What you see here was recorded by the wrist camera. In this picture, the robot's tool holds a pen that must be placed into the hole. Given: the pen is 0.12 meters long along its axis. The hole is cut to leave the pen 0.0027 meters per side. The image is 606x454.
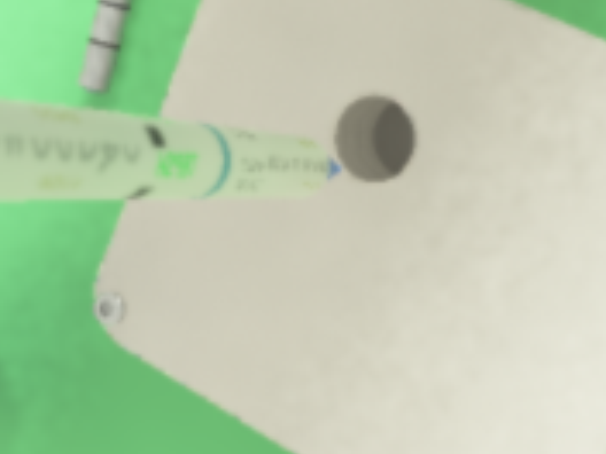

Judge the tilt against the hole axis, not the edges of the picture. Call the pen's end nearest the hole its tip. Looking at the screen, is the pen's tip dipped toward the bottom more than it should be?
Yes
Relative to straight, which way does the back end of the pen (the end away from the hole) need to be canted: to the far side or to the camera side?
Far side
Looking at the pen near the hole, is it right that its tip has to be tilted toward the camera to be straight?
Yes
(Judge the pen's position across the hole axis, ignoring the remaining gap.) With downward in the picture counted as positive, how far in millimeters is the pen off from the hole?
+4 mm
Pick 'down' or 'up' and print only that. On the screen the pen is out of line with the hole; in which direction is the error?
down
